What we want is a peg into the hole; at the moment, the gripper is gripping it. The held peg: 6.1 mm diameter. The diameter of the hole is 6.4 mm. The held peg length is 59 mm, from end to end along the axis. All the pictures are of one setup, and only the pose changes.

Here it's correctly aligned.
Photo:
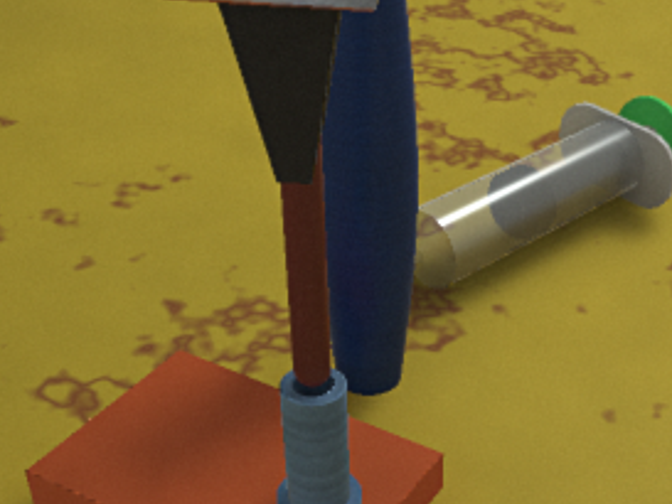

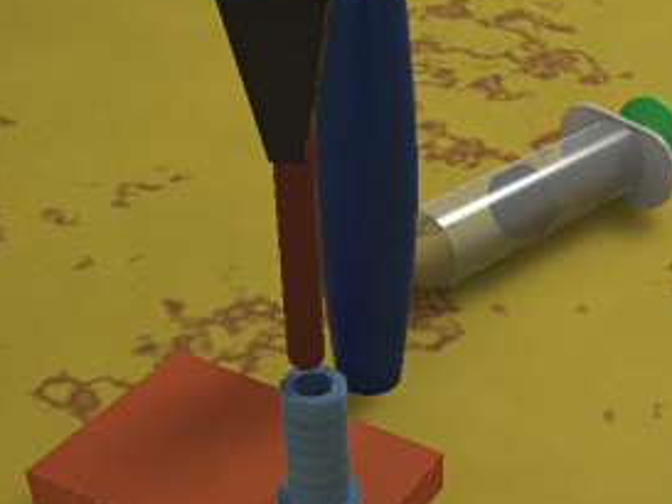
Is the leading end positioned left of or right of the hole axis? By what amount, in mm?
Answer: 1 mm left

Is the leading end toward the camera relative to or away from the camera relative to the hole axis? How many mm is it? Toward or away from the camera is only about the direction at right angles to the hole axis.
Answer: 2 mm away
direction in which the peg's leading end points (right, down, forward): [-0.08, 0.77, 0.64]

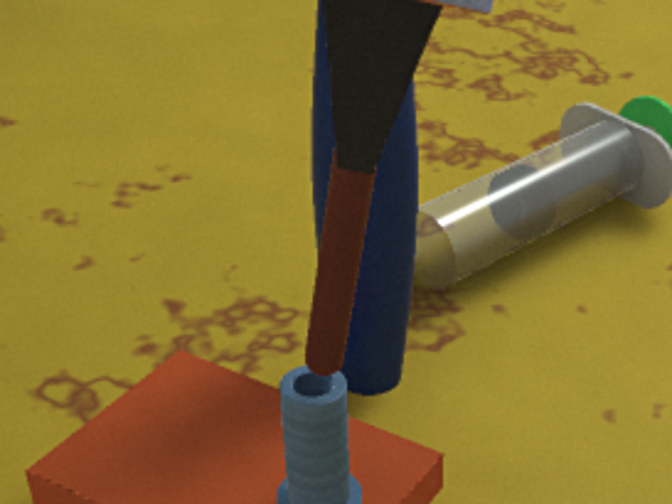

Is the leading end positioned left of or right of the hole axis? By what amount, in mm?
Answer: 1 mm right

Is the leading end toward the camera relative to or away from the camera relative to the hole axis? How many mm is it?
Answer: 3 mm toward
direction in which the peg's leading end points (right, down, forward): [-0.23, 0.74, 0.63]

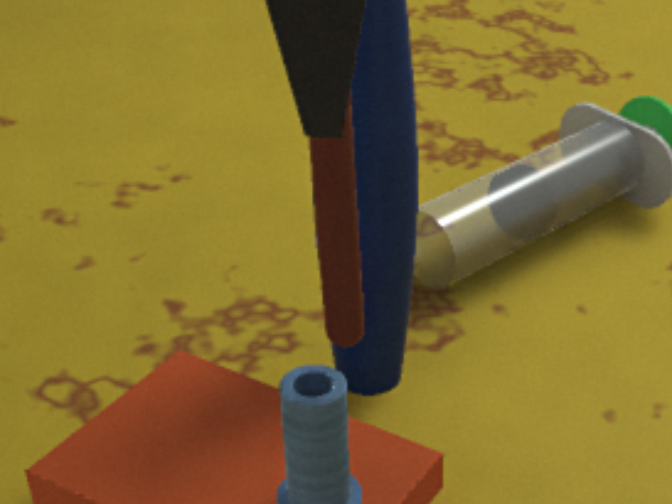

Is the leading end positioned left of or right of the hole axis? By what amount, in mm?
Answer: 5 mm right
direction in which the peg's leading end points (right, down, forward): [-0.05, 0.73, 0.68]

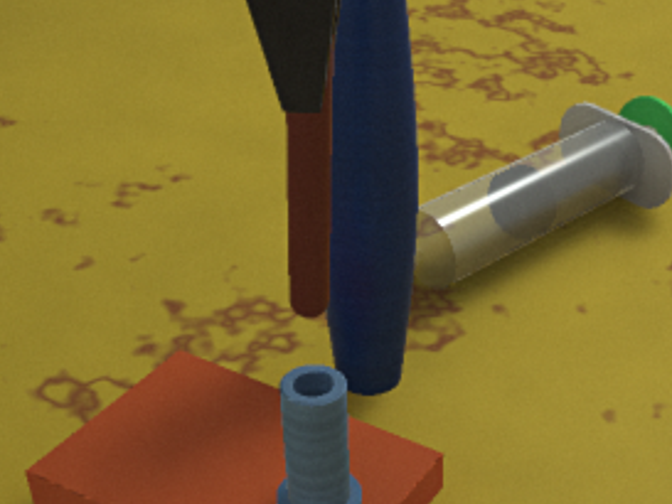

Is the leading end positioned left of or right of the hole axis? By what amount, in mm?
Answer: 0 mm

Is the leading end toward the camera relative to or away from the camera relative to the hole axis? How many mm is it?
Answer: 0 mm
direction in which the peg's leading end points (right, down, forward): [-0.14, 0.68, 0.72]

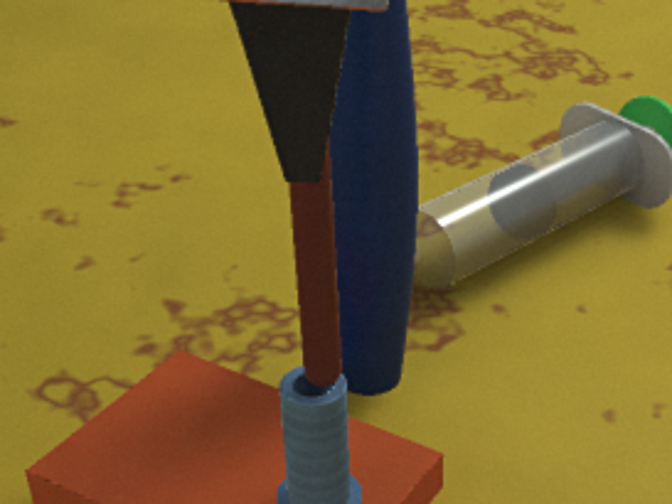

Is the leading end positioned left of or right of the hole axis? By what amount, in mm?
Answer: 2 mm right
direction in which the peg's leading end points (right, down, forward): [-0.06, 0.77, 0.64]

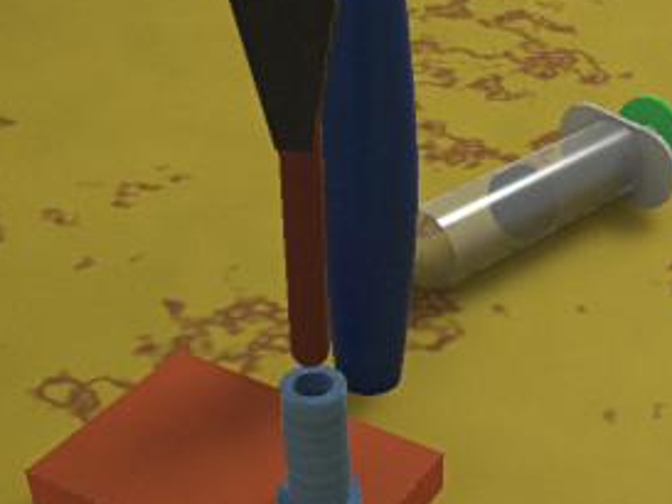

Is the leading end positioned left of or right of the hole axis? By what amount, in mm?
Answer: 0 mm

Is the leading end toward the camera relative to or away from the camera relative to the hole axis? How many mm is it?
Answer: 1 mm toward
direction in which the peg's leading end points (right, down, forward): [-0.08, 0.77, 0.63]

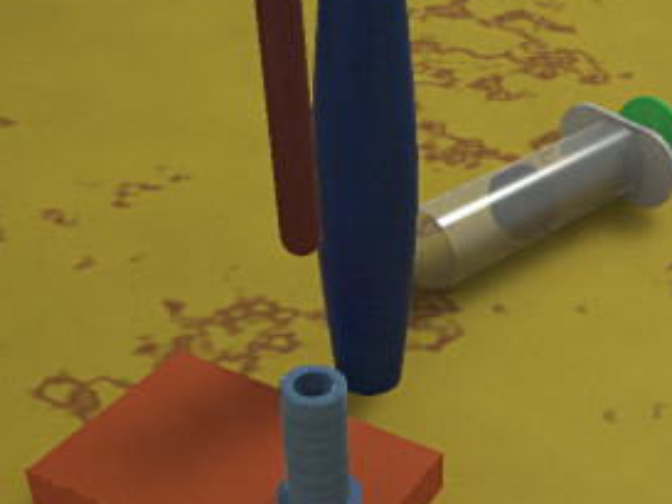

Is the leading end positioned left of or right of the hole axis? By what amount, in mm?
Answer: 0 mm

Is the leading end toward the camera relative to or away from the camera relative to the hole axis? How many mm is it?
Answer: 3 mm toward
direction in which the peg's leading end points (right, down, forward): [-0.02, 0.84, 0.54]
